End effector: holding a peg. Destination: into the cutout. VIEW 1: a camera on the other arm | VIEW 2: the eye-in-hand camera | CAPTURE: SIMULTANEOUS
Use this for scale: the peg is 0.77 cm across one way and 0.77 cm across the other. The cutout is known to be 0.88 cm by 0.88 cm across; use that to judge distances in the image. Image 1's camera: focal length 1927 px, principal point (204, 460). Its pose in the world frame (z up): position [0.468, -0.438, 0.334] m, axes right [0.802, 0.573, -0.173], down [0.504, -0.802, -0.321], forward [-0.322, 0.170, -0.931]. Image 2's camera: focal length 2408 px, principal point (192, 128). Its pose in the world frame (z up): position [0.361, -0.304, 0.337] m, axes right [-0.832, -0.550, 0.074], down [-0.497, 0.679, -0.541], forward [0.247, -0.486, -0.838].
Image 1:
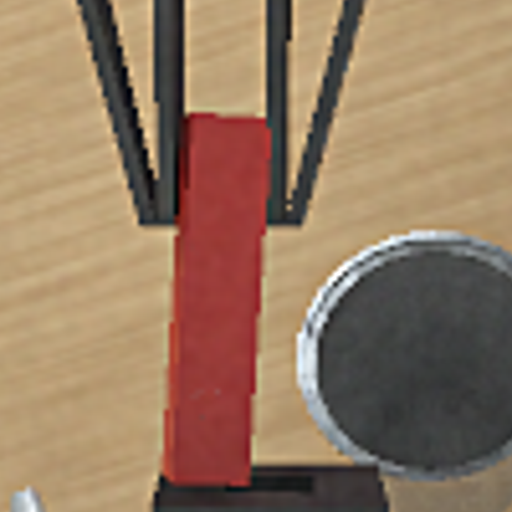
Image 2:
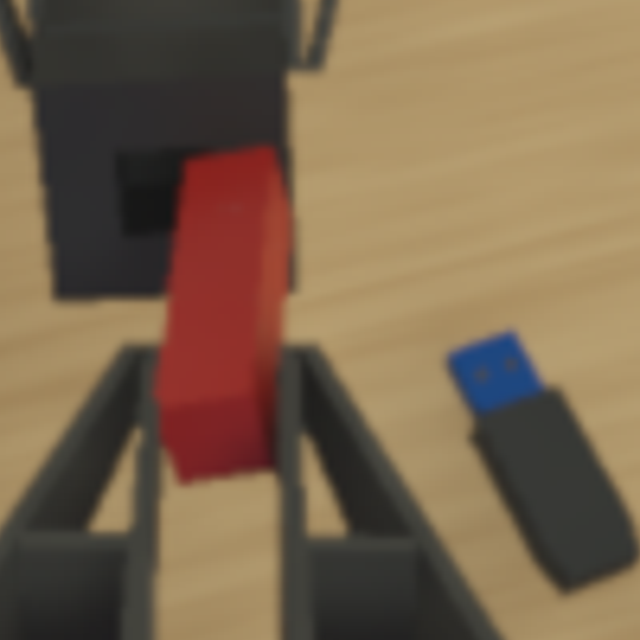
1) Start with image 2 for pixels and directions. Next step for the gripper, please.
Swing the peg's rear end 3 deg right and 3 deg closer to the camera, pivoting on its tip. Twist it 10 deg clockwise, as seen from its rear end. Move the peg 6.5 mm left and 0.7 mm farther from the camera. Then slide it straight in.
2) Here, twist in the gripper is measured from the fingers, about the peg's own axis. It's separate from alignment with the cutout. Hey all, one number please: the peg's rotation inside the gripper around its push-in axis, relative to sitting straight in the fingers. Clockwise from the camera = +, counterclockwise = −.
-14°
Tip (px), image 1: (204, 478)
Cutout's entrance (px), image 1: (270, 483)
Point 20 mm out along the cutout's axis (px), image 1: (271, 283)
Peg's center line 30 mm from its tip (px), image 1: (223, 174)
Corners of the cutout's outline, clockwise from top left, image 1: (227, 475), (313, 476), (315, 492), (224, 492)
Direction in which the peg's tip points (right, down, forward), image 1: [-0.06, 0.99, 0.13]
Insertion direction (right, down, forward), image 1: [0.00, 0.98, 0.18]
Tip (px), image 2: (240, 189)
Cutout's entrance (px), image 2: (166, 191)
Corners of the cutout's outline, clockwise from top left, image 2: (113, 151), (212, 146), (219, 231), (121, 236)
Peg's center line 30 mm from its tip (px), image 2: (218, 395)
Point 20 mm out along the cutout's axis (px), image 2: (160, 312)
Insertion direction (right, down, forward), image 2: [0.02, -0.47, 0.88]
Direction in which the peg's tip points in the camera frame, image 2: [0.07, -0.52, 0.85]
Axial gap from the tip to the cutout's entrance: 0.5 mm
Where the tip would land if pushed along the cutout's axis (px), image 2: (240, 186)
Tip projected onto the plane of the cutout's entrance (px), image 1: (204, 483)
